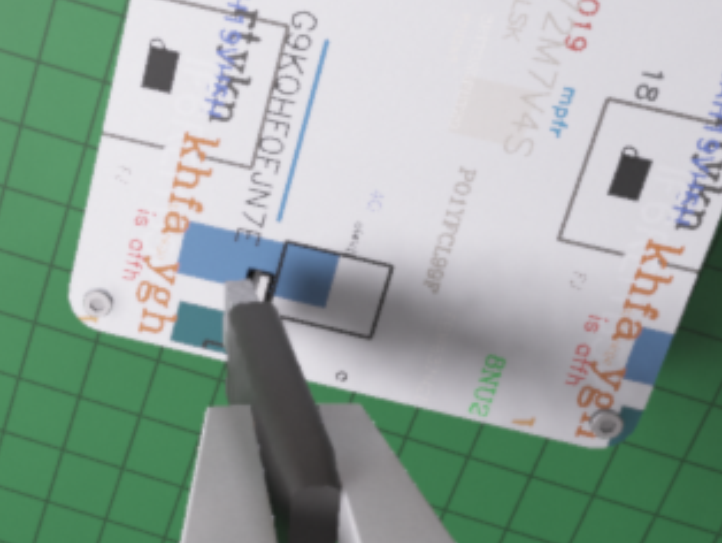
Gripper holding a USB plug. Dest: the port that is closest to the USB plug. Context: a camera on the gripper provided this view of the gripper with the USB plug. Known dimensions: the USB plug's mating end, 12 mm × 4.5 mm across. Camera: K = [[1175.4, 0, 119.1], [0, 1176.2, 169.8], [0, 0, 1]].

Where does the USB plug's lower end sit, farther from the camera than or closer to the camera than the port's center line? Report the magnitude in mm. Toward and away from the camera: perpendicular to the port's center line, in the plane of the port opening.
4 mm closer
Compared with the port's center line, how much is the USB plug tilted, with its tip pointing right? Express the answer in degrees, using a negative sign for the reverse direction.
-11
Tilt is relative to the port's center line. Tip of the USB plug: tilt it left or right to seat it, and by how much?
Right by 11°
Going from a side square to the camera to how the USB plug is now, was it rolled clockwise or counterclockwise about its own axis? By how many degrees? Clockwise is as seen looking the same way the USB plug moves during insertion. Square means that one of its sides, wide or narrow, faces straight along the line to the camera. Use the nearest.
18° clockwise
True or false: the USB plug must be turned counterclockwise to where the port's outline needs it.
False
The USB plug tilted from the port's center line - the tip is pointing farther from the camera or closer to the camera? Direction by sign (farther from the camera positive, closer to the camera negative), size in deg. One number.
-8
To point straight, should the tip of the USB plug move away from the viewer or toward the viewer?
away
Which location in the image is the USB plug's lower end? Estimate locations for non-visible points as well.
(237, 311)
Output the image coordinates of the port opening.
(253, 301)
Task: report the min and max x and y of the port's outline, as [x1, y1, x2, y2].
[231, 266, 275, 336]
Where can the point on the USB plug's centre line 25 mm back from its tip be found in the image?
(267, 401)
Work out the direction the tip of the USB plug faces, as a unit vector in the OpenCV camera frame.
[-0.09, -0.41, 0.91]
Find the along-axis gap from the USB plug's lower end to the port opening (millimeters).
13
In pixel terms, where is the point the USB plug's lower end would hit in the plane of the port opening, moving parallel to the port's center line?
(237, 281)
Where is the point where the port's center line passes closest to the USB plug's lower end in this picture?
(253, 333)
